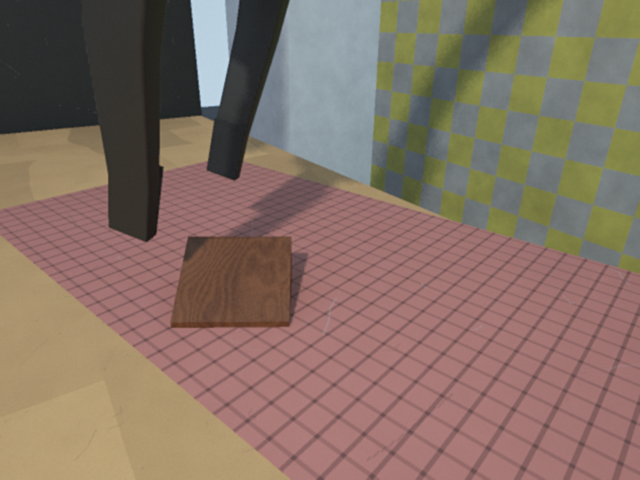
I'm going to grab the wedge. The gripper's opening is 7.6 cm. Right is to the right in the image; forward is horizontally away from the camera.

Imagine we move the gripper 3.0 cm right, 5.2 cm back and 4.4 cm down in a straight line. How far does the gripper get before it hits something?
About 5.2 cm
